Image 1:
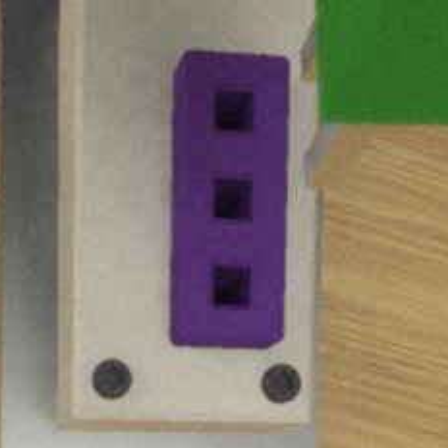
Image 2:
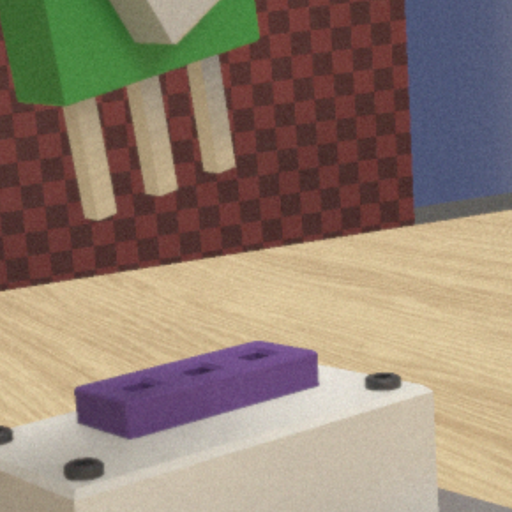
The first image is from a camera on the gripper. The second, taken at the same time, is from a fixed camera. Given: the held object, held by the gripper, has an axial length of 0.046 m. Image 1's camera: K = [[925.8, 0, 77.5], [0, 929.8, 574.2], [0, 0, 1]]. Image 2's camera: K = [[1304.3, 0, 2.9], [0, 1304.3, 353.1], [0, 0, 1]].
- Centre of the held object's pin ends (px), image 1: (317, 66)
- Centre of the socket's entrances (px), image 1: (235, 197)
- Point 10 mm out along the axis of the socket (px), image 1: (258, 171)
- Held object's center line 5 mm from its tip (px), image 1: (332, 35)
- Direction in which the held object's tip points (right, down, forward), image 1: [-0.05, 0.10, 0.99]
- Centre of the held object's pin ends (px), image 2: (161, 191)
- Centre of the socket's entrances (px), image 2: (197, 368)
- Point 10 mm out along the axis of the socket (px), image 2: (192, 309)
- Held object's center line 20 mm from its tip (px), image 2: (139, 66)
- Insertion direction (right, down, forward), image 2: [0.11, 0.97, 0.21]
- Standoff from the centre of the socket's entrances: 29.8 mm
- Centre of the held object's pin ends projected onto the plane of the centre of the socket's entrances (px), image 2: (177, 373)
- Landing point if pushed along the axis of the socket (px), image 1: (235, 167)
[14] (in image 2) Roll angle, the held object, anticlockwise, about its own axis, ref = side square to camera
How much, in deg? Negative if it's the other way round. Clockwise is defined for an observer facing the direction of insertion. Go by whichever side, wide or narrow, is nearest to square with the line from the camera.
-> +35
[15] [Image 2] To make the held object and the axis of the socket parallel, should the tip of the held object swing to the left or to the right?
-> Left
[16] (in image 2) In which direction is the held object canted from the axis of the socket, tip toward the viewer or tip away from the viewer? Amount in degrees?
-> Away, 10°
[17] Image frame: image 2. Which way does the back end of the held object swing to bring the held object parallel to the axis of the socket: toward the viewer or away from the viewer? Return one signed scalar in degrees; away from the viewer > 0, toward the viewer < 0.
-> +10
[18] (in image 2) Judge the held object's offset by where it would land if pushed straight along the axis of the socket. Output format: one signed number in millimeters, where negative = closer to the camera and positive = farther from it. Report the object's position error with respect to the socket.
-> -2.5
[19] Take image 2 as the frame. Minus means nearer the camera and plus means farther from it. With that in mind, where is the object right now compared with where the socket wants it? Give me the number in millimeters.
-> -2.5 mm
